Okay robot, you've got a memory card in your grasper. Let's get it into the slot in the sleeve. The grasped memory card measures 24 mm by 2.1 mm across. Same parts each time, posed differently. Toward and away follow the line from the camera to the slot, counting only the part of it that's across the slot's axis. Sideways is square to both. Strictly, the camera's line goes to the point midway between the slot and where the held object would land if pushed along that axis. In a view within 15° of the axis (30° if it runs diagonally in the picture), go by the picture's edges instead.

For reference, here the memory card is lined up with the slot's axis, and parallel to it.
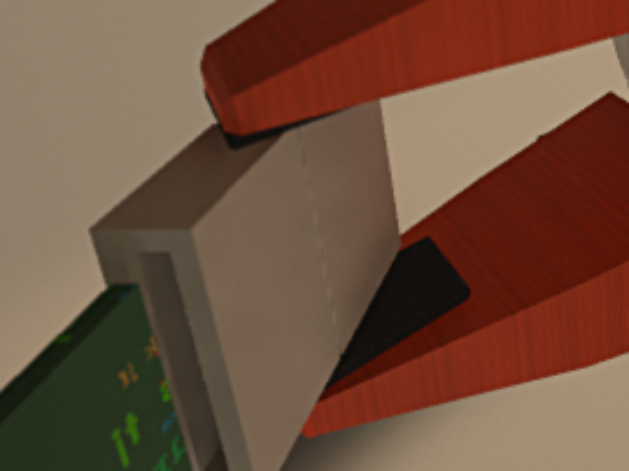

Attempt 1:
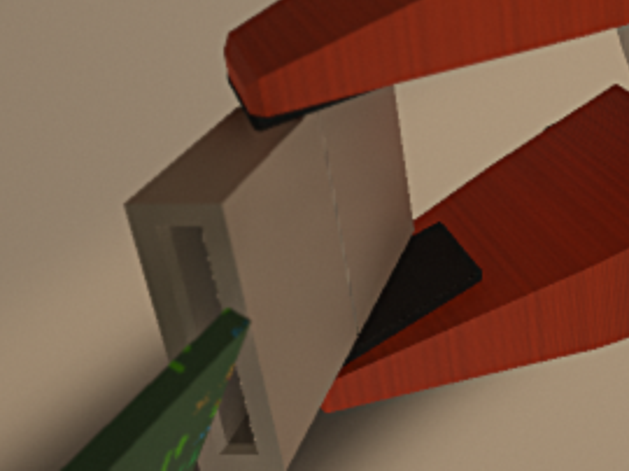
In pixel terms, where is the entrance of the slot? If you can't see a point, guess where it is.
(210,347)
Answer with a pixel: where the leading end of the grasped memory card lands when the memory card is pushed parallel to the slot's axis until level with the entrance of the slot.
(243,354)

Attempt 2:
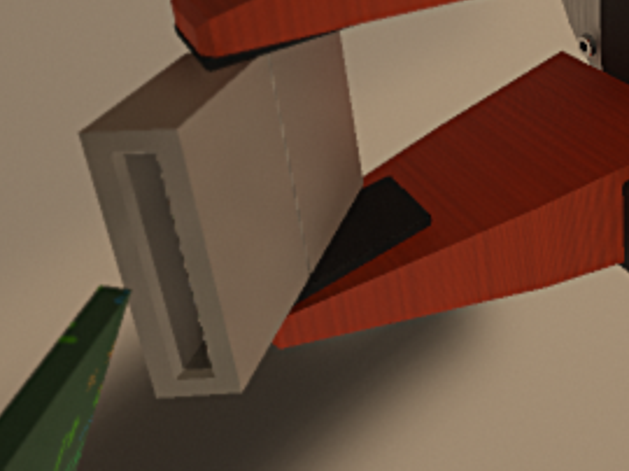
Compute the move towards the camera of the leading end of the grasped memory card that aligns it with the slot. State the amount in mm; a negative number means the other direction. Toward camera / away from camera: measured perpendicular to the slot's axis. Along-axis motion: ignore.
4.0
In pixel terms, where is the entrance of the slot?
(166,272)
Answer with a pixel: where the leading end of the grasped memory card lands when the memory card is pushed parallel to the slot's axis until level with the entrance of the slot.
(159,308)

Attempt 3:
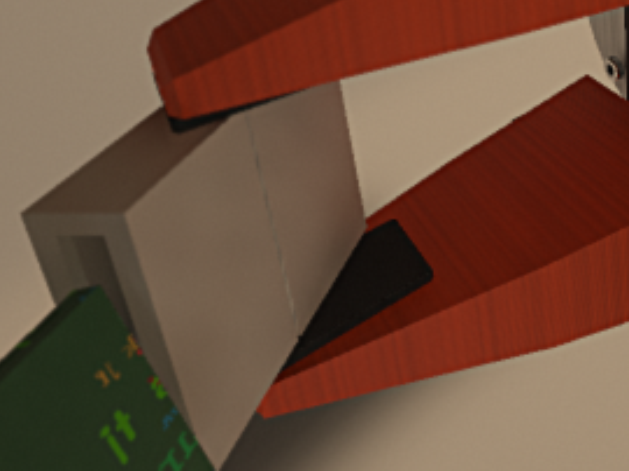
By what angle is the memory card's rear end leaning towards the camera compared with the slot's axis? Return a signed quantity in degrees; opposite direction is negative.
2
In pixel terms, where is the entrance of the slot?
(123,359)
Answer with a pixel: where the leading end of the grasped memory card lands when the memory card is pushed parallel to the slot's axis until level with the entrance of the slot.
(182,372)

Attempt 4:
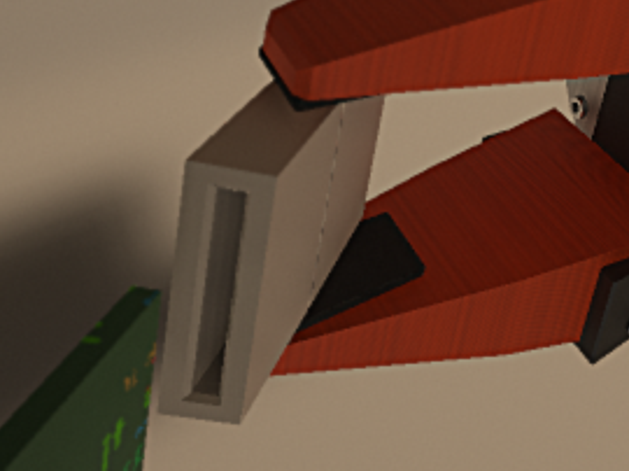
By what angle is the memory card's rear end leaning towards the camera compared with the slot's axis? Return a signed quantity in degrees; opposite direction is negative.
0
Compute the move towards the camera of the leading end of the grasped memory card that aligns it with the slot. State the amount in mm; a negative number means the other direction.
0.0
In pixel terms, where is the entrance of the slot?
(214,300)
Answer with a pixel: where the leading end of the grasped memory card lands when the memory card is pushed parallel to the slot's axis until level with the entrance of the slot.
(215,302)

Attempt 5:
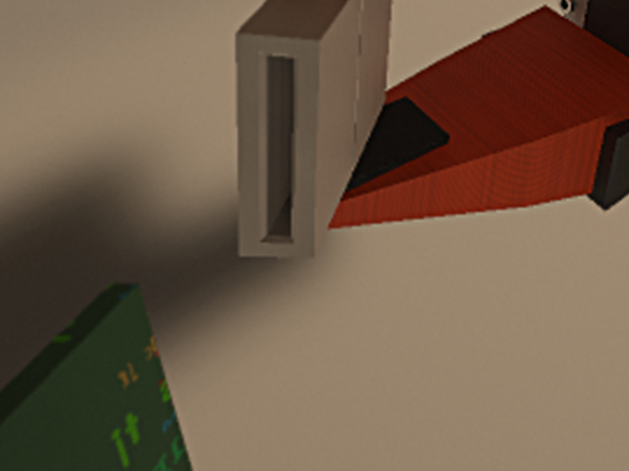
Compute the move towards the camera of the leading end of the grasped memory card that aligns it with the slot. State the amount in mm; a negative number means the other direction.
4.5
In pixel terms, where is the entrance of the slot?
(277,154)
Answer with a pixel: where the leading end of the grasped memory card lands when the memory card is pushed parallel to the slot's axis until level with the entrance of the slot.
(282,191)

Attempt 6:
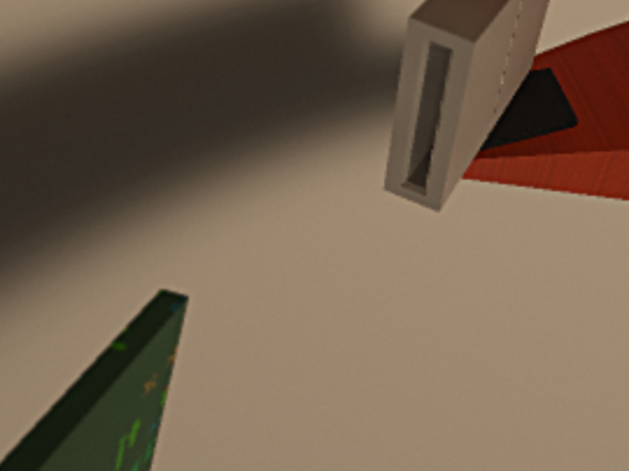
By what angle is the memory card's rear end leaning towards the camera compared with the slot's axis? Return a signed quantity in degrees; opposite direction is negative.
14
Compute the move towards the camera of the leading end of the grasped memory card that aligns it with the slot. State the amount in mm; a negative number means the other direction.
4.8
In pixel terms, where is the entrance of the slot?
(425,123)
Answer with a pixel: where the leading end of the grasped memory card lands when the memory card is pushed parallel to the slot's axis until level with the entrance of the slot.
(385,127)

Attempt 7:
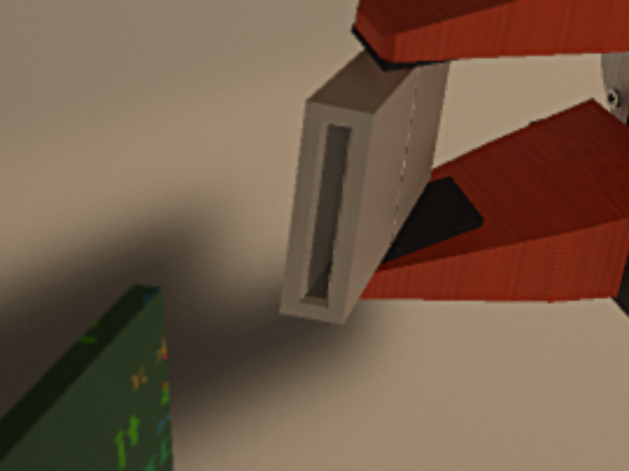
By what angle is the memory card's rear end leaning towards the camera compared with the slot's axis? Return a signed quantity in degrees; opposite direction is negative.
-4
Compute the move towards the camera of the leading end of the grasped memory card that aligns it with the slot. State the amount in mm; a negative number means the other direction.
-3.1
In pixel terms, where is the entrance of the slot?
(325,217)
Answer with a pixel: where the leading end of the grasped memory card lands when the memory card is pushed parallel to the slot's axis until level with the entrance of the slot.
(328,193)
